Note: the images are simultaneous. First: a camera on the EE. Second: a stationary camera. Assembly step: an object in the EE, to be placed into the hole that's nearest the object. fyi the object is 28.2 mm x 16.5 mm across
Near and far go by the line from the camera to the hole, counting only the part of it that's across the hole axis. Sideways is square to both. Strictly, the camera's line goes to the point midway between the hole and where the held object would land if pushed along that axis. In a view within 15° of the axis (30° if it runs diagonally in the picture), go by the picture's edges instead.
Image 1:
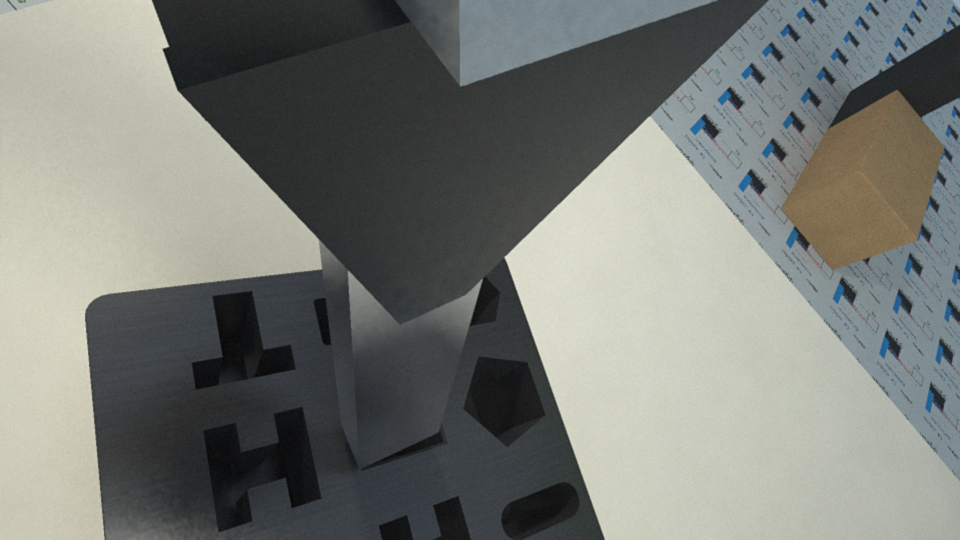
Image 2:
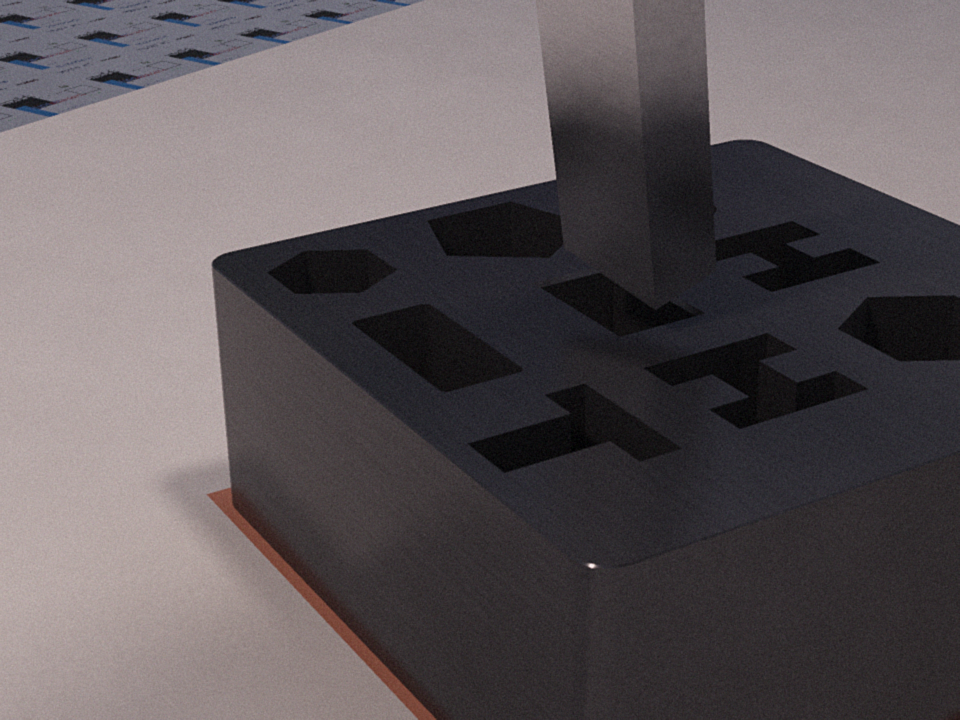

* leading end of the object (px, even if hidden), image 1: (390,429)
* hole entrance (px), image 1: (398,427)
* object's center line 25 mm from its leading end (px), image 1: (392,400)
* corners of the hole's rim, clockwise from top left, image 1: (350,411), (430,391), (444,441), (363,467)
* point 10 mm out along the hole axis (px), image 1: (407,421)
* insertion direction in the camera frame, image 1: [-0.42, 0.41, 0.81]
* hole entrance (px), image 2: (617,297)
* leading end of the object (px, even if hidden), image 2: (639,263)
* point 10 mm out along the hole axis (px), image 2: (618,253)
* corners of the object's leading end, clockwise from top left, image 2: (572,252), (623,221), (708,276), (656,309)
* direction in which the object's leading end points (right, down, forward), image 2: [0.12, 0.73, 0.67]
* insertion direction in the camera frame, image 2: [0.02, 0.90, 0.43]
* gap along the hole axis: 0.0097 m
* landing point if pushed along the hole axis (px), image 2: (638,307)
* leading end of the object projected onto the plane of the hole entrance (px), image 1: (382,434)
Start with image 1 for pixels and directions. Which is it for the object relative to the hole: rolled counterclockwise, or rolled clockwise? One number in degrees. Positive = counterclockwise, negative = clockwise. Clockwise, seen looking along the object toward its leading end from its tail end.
6
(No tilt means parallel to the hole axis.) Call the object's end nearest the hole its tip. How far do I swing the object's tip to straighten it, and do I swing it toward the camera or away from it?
8°, toward the camera
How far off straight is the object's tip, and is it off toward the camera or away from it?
8°, away from the camera
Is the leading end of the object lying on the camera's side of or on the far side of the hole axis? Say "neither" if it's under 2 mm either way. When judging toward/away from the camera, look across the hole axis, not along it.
camera's side
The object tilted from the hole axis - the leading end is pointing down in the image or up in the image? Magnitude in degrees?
16° down
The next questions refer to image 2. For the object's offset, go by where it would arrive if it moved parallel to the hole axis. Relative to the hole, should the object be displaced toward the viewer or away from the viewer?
Away from the viewer
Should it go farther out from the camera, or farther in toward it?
Farther out from the camera, 4.8 mm.
